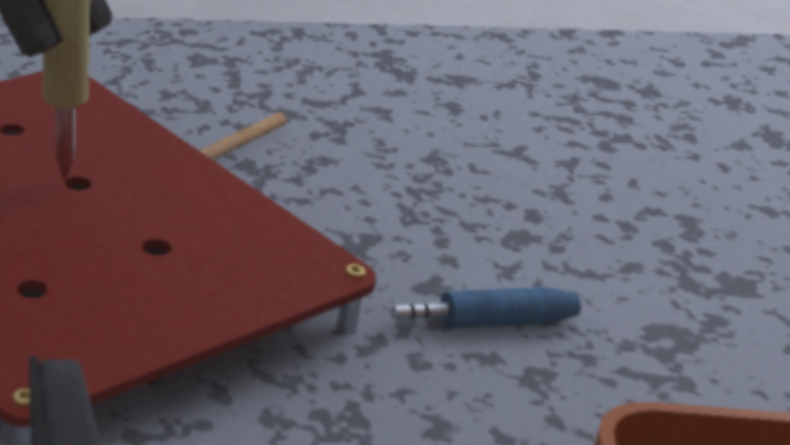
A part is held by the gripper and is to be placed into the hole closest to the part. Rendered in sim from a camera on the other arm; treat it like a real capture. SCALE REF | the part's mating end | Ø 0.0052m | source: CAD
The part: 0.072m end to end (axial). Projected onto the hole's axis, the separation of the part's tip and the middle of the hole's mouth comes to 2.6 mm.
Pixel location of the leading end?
[64, 180]

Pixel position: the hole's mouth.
[78, 183]

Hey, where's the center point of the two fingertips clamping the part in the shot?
[71, 40]

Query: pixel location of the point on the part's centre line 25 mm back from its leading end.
[65, 98]

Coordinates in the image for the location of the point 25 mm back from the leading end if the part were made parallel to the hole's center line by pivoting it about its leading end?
[66, 97]

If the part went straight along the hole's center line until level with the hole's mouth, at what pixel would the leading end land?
[64, 188]

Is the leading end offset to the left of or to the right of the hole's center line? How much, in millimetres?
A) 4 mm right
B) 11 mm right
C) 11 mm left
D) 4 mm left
D

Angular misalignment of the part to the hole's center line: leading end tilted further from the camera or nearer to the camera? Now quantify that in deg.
1 deg further

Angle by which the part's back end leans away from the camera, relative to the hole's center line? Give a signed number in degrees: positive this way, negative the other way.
-1

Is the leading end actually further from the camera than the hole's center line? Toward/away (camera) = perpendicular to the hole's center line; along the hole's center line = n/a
No

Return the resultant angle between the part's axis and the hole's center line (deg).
1
